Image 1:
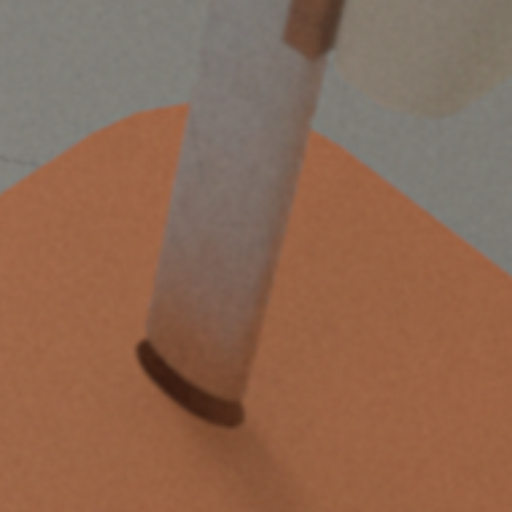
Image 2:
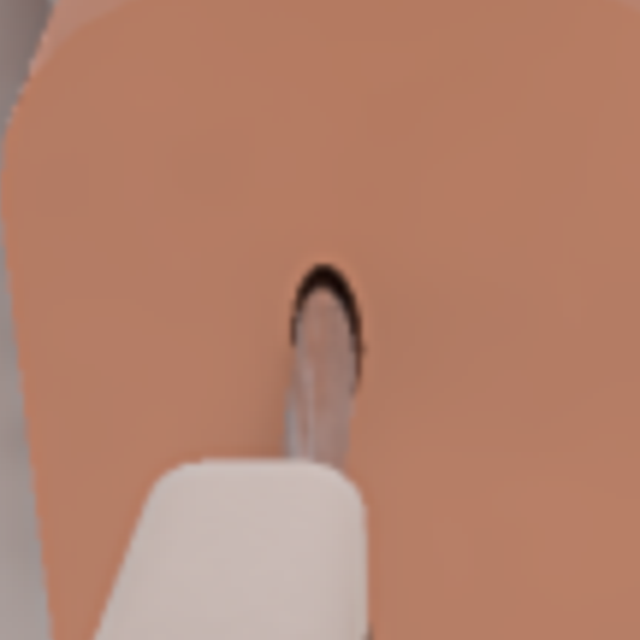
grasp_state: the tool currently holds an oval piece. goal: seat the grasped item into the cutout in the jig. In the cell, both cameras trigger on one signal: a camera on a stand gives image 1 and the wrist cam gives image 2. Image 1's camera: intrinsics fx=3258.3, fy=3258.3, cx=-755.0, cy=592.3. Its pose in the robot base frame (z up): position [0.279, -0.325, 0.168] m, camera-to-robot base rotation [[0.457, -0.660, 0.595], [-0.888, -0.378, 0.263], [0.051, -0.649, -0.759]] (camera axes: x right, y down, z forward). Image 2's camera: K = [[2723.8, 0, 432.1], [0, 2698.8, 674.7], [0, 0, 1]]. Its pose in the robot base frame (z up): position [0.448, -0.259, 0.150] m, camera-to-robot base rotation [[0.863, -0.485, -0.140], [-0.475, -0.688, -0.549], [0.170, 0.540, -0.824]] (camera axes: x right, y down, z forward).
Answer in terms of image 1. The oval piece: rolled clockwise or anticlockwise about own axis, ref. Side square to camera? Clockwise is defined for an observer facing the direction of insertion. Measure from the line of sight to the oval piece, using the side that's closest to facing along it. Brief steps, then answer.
Across its tip, its midline runs from (149, 321) to (241, 397)
Square to the camera, that would run from (131, 347) to (259, 371)
So it's rolled about 36° clockwise
Answer: Clockwise
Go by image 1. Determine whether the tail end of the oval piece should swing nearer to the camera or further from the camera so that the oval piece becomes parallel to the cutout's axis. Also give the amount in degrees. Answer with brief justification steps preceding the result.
If it were straight, the oval piece would be seen about 39° from end-on
It's seen about 39° from end-on
Its tail end leans 39 - 39 = 0°
Answer: 0 degrees
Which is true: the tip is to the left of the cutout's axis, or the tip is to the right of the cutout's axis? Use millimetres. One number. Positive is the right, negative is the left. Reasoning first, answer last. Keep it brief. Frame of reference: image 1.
Tip at (195, 359), cutout at (190, 382)
Gap along the axis ≈ 2.3 mm
Pushed straight in, it lands at (190, 382)
Its miss has a component of 0.0 px to the left
Scale that way ≈ 16.96 px/mm
Offset = 0.0 / 16.96 = 0.0 mm
Answer: 0.0
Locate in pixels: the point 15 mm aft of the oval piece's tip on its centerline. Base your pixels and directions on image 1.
(231, 195)
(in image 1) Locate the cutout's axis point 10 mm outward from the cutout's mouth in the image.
(213, 277)
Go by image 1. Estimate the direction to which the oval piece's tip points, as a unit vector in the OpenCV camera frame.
[0.10, 0.56, 0.82]
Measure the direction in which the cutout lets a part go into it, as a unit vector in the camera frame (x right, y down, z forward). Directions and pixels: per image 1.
[0.10, 0.56, 0.82]
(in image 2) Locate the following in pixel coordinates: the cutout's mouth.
(327, 340)
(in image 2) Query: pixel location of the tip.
(324, 361)
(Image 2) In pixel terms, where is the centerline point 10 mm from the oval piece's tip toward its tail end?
(314, 459)
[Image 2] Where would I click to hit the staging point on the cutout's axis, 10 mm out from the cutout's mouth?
(316, 435)
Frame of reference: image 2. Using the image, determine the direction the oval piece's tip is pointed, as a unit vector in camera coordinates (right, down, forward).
[0.02, -0.55, 0.83]
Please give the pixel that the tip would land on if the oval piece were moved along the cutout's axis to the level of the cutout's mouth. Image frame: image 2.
(327, 340)
